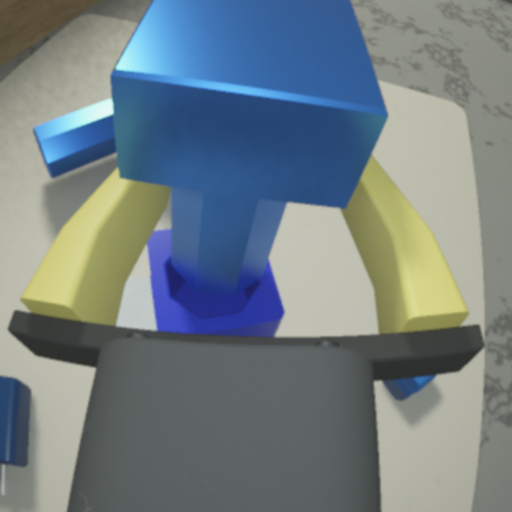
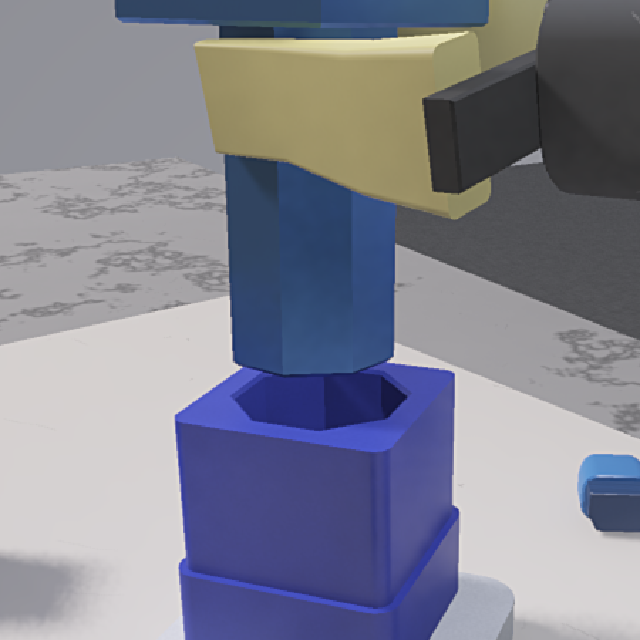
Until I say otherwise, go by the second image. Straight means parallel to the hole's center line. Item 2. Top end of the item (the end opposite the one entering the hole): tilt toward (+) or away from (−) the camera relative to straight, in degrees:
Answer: -3°
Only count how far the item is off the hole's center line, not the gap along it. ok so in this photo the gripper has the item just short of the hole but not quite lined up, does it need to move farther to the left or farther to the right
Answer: farther to the right
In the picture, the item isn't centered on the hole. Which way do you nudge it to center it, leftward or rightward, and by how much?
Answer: Rightward, 1.9 mm
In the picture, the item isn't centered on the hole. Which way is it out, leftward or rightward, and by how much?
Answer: Leftward, 1.9 mm
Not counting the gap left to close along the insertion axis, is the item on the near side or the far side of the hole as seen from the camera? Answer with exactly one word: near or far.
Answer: far
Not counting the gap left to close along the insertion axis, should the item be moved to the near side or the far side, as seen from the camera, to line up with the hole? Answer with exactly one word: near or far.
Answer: near
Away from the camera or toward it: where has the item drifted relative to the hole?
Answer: Away from it
